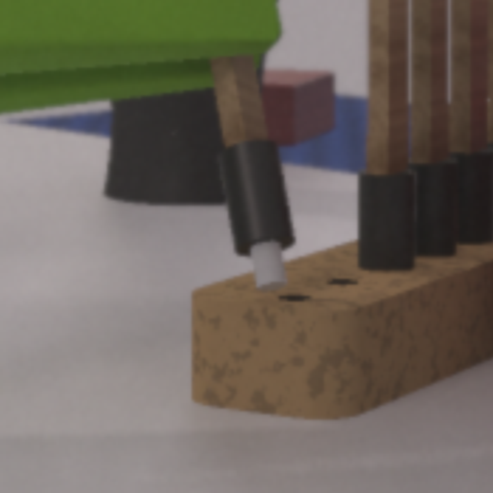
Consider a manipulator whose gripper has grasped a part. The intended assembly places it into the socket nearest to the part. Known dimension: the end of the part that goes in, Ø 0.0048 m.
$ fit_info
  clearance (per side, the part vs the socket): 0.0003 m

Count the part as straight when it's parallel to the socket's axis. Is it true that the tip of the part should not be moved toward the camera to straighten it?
Yes
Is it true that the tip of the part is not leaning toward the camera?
No
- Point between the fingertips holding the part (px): (261, 22)
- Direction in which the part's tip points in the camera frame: [0.17, 0.89, -0.43]
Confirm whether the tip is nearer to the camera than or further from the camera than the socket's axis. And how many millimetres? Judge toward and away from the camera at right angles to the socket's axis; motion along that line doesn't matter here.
Can't tell exactly from this view: probably between 9 mm nearer and 1 mm further. I'd look again from closer, or from another side.
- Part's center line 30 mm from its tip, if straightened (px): (273, 93)
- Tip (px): (272, 286)
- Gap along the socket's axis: 3 mm
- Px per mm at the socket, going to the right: 6.4
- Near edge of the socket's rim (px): (294, 301)
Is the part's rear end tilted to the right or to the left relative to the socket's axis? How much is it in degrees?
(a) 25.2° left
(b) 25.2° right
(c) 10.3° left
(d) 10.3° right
c
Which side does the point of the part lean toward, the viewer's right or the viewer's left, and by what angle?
The viewer's right, 10.3°
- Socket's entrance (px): (294, 297)
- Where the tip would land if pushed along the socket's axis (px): (272, 302)
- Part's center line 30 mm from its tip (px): (240, 106)
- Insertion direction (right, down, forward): [-0.01, 1.00, 0.02]
